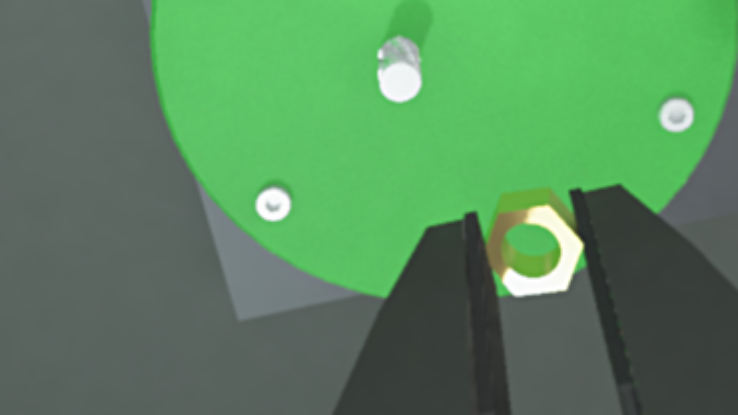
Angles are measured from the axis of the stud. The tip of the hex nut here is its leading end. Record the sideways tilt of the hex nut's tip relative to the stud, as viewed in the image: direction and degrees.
Right, 9°

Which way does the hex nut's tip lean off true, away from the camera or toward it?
Away

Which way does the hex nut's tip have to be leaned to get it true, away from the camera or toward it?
Toward

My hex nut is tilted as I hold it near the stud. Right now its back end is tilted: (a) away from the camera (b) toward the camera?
b

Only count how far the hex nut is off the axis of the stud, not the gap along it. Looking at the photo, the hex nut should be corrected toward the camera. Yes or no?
Yes

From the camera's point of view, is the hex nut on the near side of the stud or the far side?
The far side.

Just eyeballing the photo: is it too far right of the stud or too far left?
It's too far right.

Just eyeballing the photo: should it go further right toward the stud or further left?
It should go further left.

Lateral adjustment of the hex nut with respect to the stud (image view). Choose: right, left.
Left
